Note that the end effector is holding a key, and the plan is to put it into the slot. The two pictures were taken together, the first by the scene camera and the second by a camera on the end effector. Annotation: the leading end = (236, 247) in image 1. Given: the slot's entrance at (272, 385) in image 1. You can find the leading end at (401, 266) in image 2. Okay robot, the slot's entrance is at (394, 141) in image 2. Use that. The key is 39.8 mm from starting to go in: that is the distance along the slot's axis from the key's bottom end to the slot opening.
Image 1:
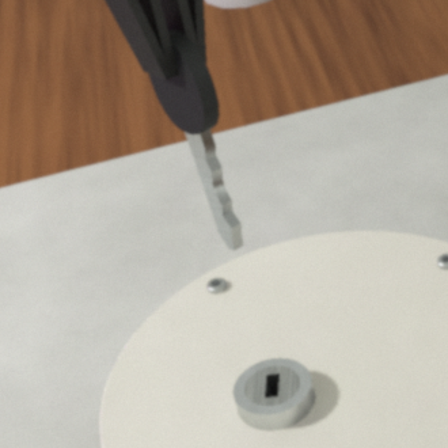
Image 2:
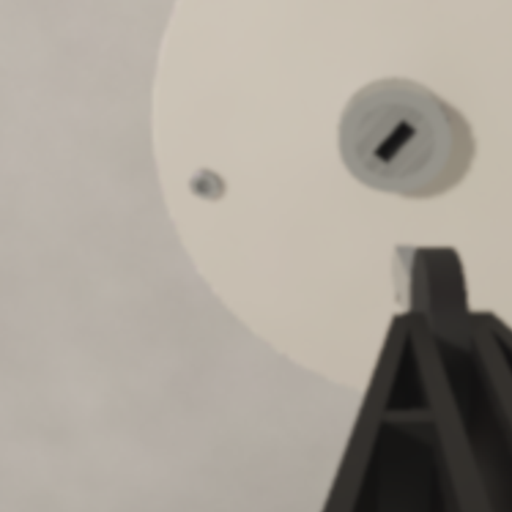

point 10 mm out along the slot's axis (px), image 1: (264, 353)
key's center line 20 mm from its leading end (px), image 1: (206, 156)
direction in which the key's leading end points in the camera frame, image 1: [0.24, 0.88, 0.41]
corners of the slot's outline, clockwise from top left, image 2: (402, 119), (417, 130), (387, 164), (372, 152)
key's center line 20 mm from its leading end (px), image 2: (419, 309)
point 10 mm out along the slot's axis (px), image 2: (396, 167)
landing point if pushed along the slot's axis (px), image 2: (393, 142)
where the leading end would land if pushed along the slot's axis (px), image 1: (272, 386)

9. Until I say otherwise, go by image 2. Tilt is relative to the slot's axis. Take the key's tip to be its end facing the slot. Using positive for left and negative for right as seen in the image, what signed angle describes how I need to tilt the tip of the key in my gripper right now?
-4.6°

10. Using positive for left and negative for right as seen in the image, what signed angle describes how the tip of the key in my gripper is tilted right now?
4.6°

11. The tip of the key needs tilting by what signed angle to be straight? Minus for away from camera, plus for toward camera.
+15.2°

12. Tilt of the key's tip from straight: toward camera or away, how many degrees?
Away, 15.2°

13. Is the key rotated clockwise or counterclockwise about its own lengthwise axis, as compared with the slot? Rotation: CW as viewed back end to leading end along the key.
counterclockwise

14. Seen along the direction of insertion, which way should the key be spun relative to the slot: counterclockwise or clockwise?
It should be spun clockwise.

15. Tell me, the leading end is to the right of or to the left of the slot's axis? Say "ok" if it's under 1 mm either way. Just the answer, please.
ok

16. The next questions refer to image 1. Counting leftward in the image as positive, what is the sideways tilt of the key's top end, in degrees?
3.8°

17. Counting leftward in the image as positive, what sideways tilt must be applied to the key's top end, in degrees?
-3.8°
